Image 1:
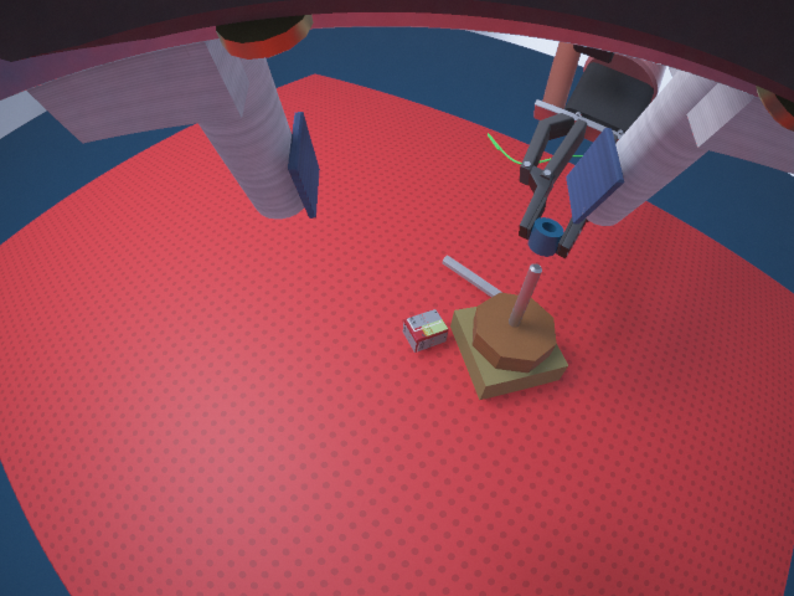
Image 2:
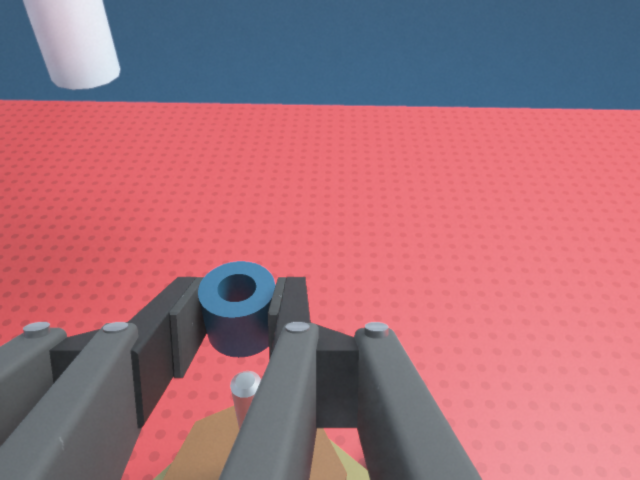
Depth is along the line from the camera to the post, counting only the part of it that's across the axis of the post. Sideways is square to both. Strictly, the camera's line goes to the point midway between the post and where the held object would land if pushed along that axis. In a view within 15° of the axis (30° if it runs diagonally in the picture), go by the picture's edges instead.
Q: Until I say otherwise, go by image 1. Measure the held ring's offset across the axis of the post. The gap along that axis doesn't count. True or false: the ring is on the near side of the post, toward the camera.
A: True

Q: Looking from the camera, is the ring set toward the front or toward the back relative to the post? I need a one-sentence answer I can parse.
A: It is set toward the front.

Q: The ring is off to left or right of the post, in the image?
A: Left
